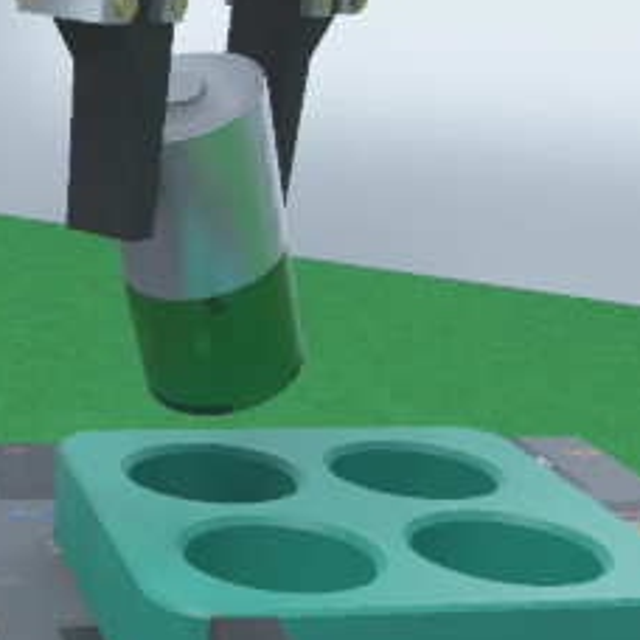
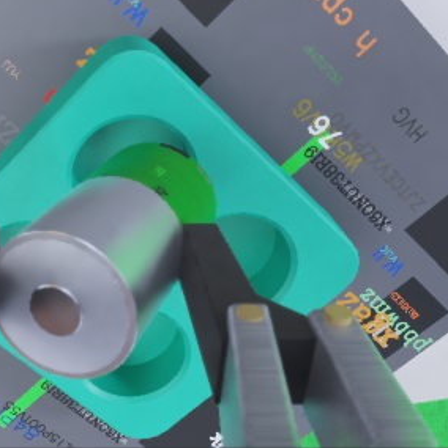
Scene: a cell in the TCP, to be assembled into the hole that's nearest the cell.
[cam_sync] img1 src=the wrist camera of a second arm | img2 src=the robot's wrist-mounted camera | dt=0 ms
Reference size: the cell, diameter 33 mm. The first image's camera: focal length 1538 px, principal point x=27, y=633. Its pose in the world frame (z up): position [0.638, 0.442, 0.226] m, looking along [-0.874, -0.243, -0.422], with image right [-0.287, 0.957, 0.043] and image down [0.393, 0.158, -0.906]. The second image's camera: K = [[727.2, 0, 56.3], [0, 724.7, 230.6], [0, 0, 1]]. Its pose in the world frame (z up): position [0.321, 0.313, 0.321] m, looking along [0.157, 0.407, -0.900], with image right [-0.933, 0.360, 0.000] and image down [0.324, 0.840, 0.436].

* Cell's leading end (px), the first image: x=224, y=367
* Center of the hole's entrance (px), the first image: x=212, y=471
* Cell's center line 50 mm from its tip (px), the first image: x=184, y=149
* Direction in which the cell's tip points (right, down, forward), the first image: [0.23, 0.69, 0.68]
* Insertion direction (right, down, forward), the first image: [-0.04, 0.91, 0.42]
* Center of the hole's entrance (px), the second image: x=132, y=178
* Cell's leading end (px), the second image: x=155, y=201
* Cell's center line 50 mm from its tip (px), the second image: x=80, y=284
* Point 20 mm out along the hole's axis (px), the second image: x=139, y=206
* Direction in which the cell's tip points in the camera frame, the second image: [0.43, -0.38, 0.82]
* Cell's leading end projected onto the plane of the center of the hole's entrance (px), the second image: x=146, y=172
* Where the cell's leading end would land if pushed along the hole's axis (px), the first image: x=214, y=465

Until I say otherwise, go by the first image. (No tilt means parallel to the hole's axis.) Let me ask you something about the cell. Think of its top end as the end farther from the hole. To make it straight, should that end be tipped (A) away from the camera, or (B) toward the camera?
A

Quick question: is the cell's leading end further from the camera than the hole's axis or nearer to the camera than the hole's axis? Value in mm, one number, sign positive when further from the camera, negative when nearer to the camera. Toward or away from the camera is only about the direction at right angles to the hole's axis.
4.5

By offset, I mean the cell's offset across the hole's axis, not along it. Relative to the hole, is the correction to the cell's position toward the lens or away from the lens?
Toward the lens

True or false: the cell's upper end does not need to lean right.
false

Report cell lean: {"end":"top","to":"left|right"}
{"end":"top","to":"left"}
